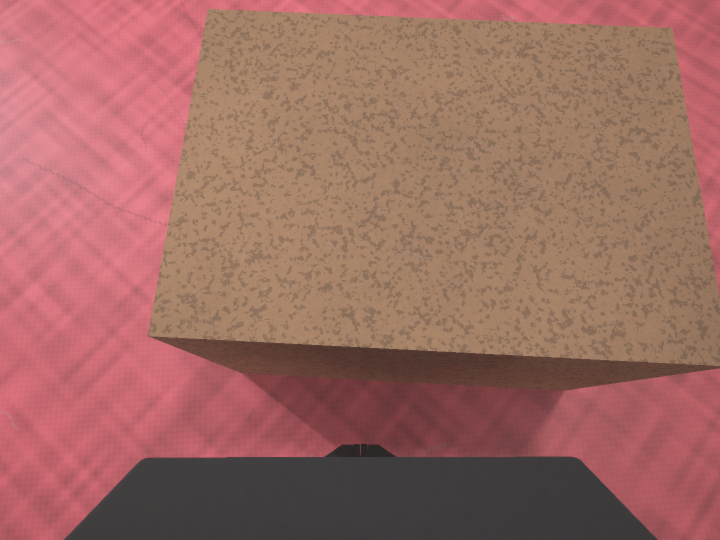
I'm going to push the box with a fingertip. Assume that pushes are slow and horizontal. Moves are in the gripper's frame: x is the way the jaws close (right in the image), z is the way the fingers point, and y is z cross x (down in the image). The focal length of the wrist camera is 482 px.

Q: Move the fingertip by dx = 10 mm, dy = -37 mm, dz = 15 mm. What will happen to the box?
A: It slides along with almost no turn.

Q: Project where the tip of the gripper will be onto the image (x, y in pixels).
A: (391, 324)

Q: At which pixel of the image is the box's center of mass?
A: (417, 232)

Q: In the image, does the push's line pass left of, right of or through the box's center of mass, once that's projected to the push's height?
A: Through it
